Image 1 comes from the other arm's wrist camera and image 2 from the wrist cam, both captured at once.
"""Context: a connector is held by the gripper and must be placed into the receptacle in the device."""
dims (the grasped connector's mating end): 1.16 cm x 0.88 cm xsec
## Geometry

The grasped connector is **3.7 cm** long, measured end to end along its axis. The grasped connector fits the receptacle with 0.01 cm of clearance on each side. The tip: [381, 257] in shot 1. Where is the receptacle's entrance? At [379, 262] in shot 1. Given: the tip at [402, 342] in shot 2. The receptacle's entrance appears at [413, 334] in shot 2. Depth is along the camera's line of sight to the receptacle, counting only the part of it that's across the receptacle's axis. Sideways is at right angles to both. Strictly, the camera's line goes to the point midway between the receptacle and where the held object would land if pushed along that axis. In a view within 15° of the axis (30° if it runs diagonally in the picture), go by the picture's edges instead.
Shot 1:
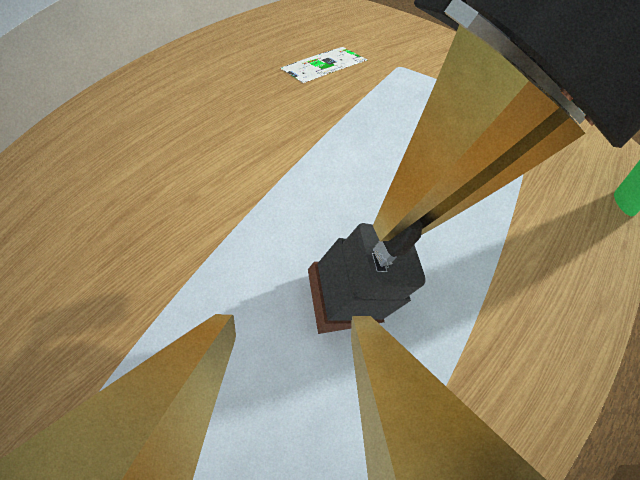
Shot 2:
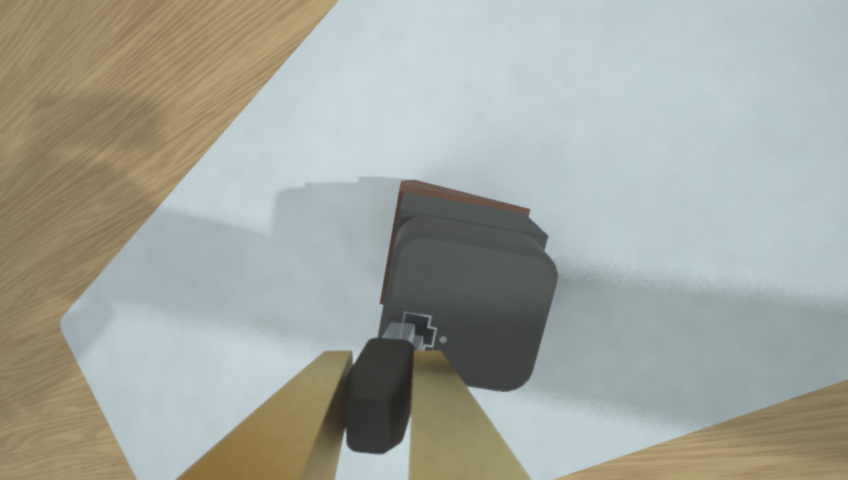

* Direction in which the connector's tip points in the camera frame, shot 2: [0.14, -0.23, 0.96]
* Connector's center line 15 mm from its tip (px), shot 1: [392, 243]
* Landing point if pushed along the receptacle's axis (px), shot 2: [403, 333]
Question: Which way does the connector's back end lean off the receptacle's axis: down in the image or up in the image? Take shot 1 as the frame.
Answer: Up
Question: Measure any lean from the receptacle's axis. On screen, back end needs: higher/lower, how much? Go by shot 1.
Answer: Lower, 5°
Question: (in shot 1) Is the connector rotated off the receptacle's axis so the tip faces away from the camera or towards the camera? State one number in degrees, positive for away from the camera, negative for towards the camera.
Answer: 7
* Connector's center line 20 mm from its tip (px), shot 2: [386, 381]
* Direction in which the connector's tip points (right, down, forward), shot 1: [-0.28, 0.55, 0.79]
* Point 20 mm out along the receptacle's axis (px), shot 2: [412, 371]
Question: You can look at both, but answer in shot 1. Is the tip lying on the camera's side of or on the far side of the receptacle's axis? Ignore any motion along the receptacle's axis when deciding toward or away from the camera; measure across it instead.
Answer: Camera's side
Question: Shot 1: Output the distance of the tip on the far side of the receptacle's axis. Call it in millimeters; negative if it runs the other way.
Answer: -2.5
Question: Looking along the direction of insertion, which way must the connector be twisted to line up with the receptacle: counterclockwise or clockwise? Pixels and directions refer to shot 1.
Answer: clockwise
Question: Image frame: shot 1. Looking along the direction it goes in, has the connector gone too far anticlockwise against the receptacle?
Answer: Yes
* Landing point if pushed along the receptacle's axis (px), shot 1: [375, 262]
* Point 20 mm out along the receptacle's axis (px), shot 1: [399, 244]
